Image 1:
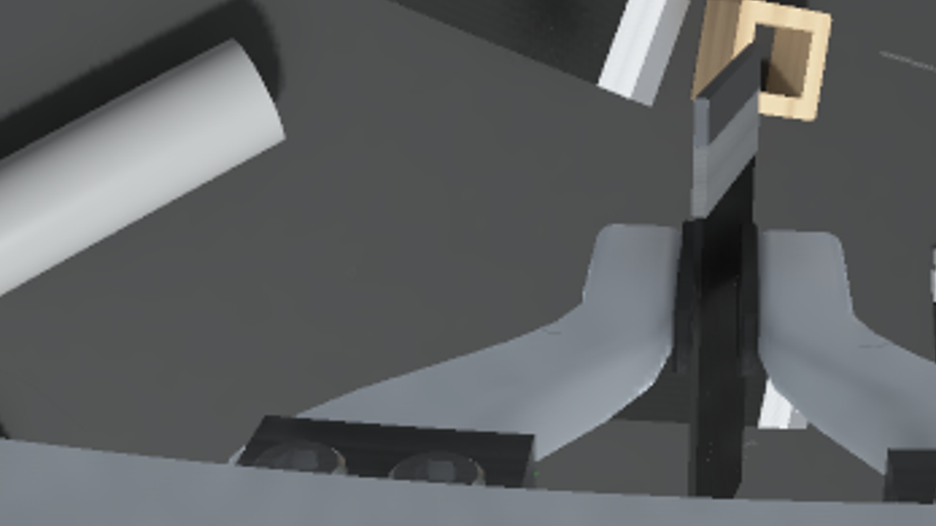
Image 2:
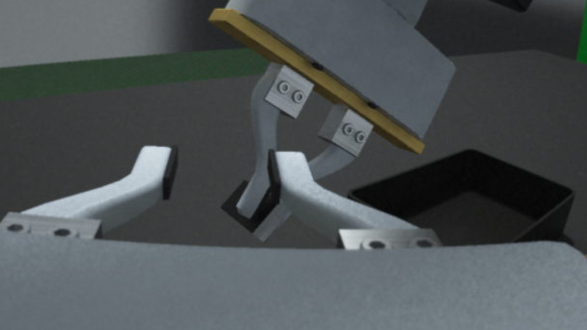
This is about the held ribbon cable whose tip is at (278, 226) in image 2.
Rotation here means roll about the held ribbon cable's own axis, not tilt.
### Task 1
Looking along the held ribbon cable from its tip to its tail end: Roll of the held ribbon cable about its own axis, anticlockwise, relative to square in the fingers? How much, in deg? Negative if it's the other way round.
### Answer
-14
